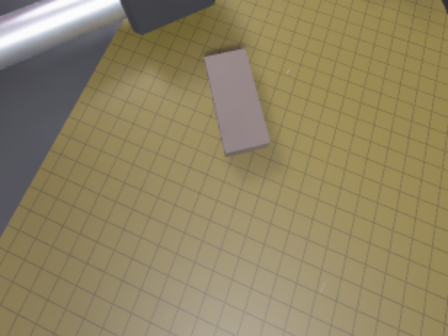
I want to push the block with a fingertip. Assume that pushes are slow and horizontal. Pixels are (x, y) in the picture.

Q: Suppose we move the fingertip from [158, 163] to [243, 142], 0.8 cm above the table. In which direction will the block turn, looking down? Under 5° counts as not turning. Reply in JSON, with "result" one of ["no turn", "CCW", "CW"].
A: {"result": "CCW"}
